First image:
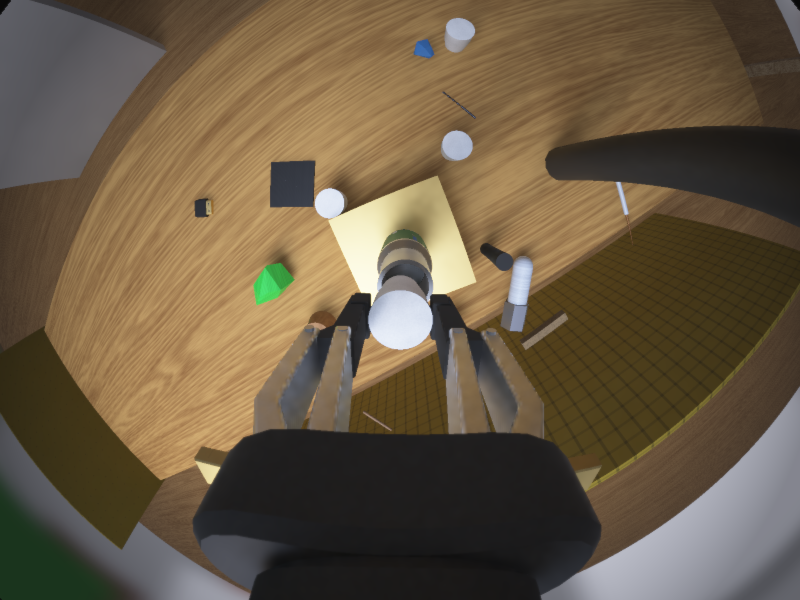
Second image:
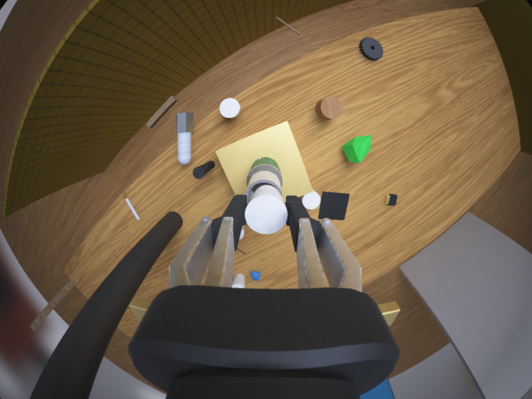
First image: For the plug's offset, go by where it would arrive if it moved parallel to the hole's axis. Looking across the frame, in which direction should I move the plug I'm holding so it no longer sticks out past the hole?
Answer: To the right.
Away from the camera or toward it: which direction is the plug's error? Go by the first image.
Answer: Away from the camera.
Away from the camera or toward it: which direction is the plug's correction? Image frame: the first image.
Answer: Toward the camera.
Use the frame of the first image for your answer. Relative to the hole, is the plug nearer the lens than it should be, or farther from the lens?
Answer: Farther
